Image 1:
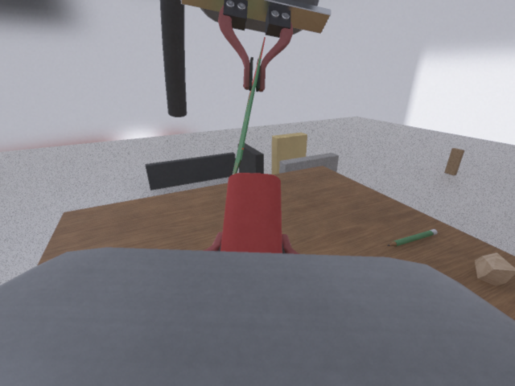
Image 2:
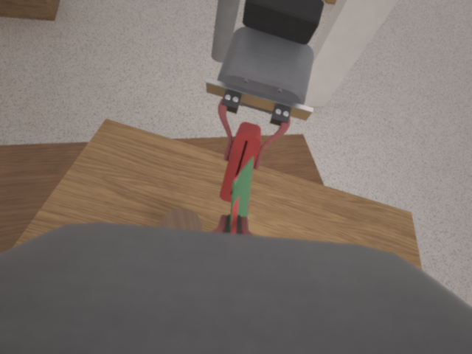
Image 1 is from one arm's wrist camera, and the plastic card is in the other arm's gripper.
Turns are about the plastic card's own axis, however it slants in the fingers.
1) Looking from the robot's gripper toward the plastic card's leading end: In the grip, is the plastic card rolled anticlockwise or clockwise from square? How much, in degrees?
anticlockwise, 0.2°
